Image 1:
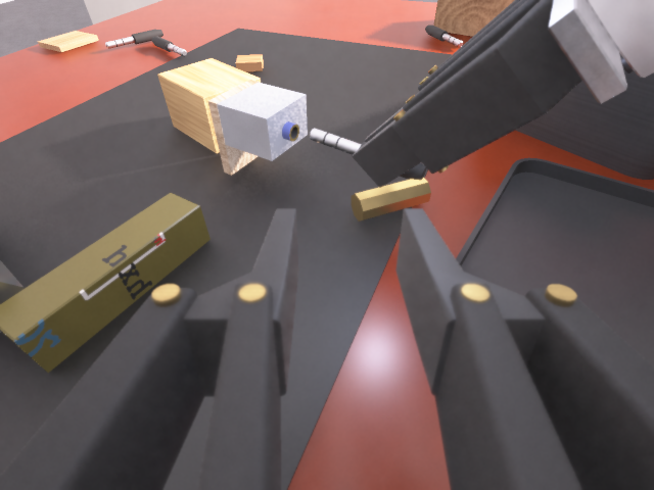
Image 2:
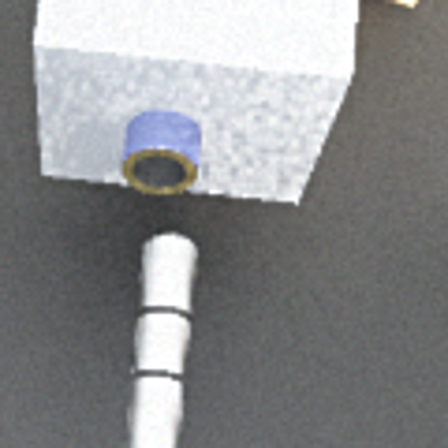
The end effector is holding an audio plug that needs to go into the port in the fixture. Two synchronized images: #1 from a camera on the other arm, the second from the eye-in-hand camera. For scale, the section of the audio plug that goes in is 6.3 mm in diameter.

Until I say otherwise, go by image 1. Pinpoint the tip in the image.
(311, 133)

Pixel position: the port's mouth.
(294, 132)

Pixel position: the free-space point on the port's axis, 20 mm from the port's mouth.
(325, 142)

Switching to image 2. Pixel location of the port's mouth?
(159, 172)

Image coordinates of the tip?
(171, 242)

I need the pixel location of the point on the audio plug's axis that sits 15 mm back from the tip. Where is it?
(159, 365)

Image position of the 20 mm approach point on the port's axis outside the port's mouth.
(141, 327)

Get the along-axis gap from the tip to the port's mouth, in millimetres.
9.6

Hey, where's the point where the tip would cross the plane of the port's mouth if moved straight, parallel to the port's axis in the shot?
(179, 168)

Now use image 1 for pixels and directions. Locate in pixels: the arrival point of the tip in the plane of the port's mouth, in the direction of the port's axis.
(296, 129)

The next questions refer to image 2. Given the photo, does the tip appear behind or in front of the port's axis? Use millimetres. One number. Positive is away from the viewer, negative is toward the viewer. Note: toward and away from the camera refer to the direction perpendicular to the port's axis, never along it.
-1.0

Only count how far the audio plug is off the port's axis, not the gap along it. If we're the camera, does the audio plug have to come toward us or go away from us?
away from us

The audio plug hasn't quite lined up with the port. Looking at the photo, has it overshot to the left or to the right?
It has overshot to the right.

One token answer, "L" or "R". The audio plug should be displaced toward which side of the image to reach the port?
L

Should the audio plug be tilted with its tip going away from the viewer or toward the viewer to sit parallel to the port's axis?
Away

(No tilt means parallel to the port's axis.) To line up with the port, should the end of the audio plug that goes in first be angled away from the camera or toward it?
away

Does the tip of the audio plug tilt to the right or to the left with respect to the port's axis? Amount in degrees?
0.7 degrees left
